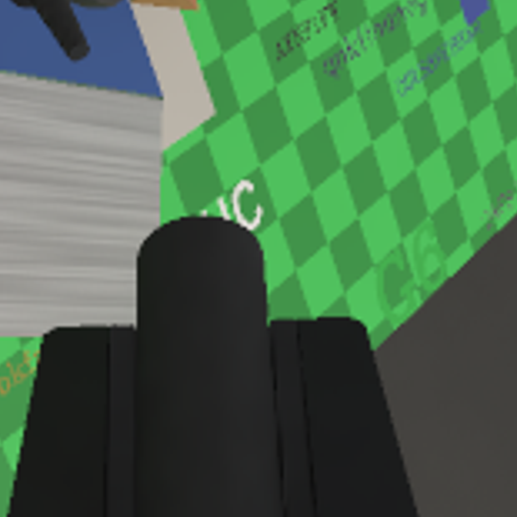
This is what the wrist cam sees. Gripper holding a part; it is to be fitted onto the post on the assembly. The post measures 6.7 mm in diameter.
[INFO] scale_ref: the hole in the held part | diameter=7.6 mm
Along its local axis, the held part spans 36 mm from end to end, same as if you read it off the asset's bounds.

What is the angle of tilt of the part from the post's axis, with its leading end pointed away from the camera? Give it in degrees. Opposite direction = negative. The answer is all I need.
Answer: +20

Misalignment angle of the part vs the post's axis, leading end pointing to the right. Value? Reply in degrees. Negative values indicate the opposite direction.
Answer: +19

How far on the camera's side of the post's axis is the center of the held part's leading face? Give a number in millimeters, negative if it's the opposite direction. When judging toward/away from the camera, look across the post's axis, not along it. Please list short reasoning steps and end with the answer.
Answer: Leading end at (200, 258), post at (79, 52)
Gap along the axis ≈ 15.0 mm
Pushed straight on, it lands at (130, 134)
Its miss has a component of 96.0 px further from the camera
Scale that way ≈ 6.52 px/mm
Offset = 96.0 / 6.52 = 14.7 mm
Final answer: -14.7

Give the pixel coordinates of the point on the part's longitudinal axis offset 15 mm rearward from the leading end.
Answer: (205, 388)

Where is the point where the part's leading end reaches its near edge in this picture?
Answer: (183, 214)

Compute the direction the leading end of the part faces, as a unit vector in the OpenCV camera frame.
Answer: [0.02, -0.73, 0.69]

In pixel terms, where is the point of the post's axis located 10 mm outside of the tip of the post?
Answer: (127, 139)

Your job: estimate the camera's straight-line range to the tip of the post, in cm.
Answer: 13.2 cm

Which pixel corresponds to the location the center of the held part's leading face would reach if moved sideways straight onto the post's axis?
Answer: (153, 185)
